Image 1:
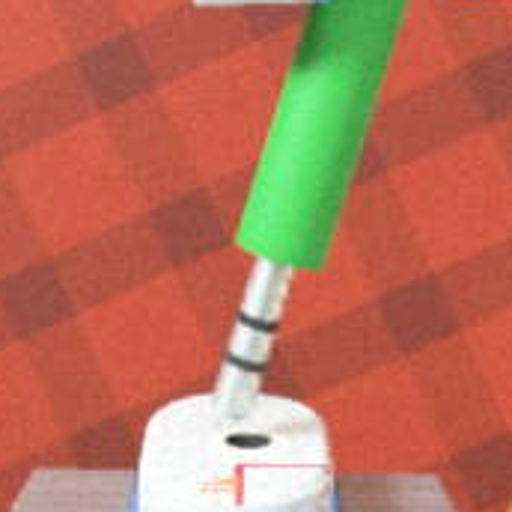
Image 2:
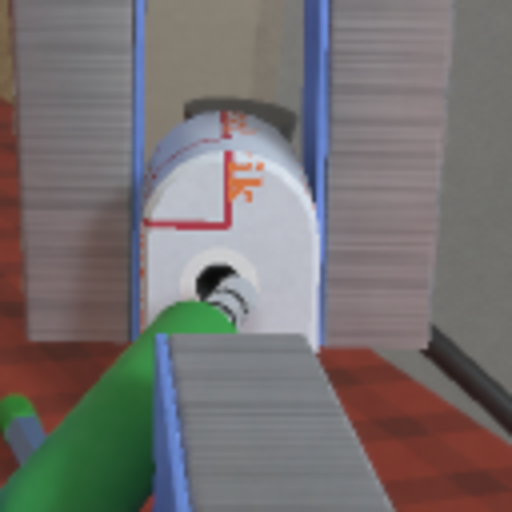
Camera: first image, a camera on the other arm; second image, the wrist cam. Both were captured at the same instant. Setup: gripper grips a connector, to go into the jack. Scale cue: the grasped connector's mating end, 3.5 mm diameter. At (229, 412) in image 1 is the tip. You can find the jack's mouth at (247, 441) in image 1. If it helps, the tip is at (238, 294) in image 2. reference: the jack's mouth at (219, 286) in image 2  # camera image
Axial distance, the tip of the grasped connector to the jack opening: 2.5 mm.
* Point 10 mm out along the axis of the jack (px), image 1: (250, 322)
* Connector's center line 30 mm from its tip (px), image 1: (337, 70)
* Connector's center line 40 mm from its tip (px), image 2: (89, 479)
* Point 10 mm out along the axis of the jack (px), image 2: (222, 325)
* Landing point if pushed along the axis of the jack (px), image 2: (237, 284)
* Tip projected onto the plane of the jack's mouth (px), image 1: (228, 441)

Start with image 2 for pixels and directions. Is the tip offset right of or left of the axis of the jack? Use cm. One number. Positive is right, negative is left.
0.16

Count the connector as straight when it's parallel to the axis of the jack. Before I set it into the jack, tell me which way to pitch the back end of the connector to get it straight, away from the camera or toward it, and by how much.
Away from the camera by 2°

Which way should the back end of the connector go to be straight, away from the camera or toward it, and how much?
Away from the camera, 2 degrees.

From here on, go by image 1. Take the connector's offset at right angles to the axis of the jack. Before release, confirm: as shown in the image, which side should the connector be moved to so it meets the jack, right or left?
Right

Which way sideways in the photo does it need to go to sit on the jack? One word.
right
